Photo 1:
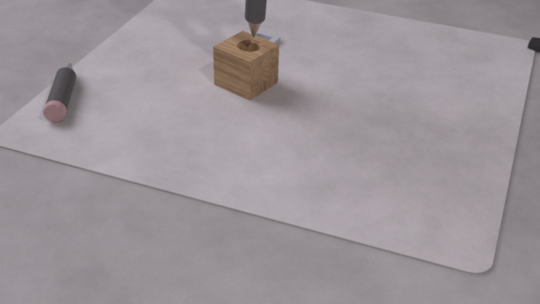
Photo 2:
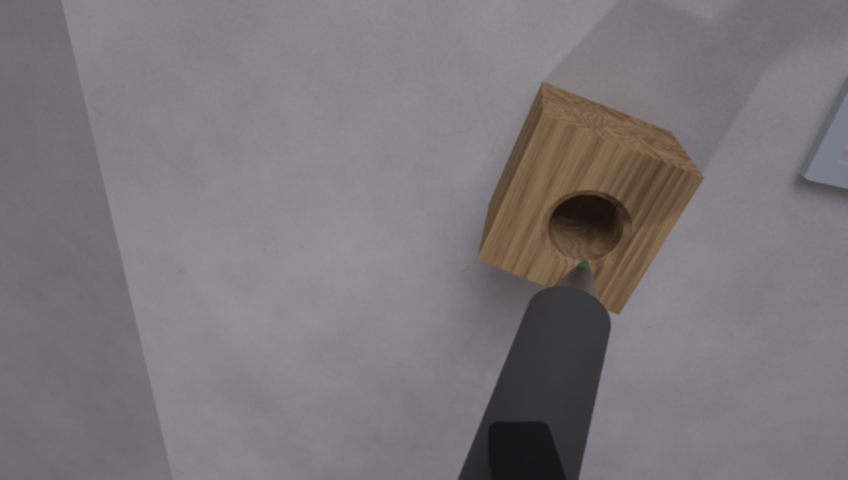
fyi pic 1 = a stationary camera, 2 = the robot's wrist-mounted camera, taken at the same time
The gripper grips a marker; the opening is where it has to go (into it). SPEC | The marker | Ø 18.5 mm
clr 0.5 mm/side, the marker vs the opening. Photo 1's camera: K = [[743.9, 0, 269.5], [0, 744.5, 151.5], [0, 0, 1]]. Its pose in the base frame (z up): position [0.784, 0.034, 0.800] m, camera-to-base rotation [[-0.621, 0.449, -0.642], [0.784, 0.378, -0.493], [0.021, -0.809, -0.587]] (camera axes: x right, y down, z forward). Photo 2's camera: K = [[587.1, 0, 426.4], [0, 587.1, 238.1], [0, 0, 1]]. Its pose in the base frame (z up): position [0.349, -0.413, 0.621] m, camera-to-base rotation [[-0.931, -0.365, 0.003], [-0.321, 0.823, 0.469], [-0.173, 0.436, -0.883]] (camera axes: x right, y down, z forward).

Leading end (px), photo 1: [253, 36]
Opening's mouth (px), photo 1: [249, 45]
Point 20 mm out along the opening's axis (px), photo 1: [249, 25]
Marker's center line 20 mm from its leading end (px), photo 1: [254, 19]
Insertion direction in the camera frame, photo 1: [-0.02, 0.81, 0.59]
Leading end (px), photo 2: [585, 262]
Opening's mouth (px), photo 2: [585, 231]
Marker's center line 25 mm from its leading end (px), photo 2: [565, 325]
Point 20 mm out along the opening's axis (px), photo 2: [591, 268]
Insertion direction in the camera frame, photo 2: [0.17, -0.44, 0.88]
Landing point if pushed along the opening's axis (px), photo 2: [582, 245]
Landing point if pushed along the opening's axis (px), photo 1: [253, 46]

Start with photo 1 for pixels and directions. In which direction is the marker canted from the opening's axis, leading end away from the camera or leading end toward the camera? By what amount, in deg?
14 deg away

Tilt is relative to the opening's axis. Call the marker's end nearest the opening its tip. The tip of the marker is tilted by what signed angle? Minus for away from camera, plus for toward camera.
-14°

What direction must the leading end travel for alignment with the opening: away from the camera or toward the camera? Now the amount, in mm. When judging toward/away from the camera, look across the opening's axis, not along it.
1.7 mm away

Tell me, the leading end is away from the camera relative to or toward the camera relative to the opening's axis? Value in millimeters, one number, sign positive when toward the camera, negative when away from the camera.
1.7

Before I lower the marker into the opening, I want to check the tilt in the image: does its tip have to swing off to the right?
Yes

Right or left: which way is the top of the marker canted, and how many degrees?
Right, 3 degrees

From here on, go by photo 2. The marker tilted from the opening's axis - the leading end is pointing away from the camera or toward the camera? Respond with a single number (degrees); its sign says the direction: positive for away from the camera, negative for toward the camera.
-4

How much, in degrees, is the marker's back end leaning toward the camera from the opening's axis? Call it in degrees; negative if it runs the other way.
-4

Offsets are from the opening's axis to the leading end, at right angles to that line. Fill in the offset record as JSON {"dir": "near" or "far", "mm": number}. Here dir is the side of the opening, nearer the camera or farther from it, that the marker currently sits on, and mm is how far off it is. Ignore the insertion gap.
{"dir": "far", "mm": 3.8}

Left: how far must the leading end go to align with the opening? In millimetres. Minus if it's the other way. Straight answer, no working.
-1.3

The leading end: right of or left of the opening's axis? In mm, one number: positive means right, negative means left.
-1.3
